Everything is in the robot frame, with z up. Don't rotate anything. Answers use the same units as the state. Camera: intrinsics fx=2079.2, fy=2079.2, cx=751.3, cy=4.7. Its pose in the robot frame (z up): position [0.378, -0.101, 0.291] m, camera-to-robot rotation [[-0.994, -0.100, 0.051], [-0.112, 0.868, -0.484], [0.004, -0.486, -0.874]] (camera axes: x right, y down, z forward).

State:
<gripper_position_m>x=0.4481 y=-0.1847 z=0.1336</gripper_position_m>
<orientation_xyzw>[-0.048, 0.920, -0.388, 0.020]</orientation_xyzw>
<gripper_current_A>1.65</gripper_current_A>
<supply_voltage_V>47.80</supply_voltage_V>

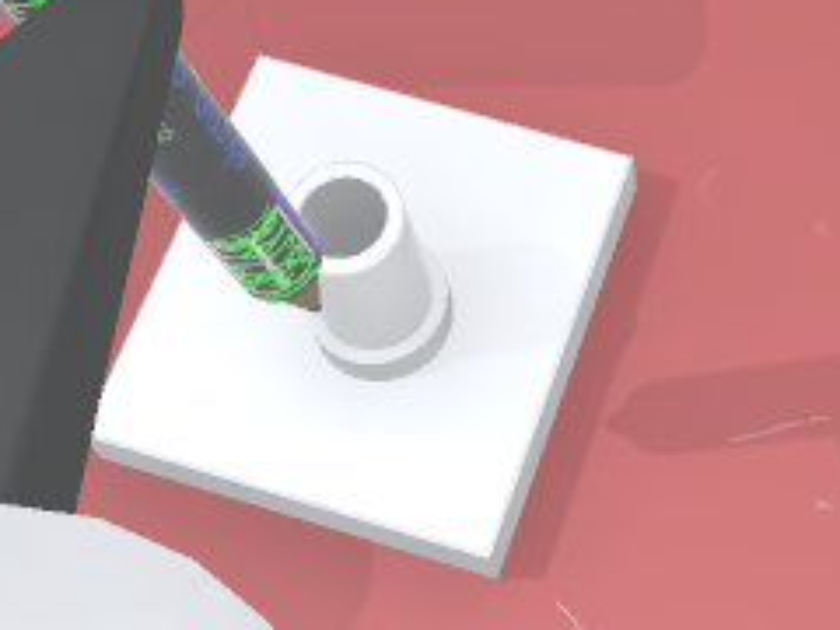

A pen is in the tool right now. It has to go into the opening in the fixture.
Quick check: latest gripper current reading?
1.65 A
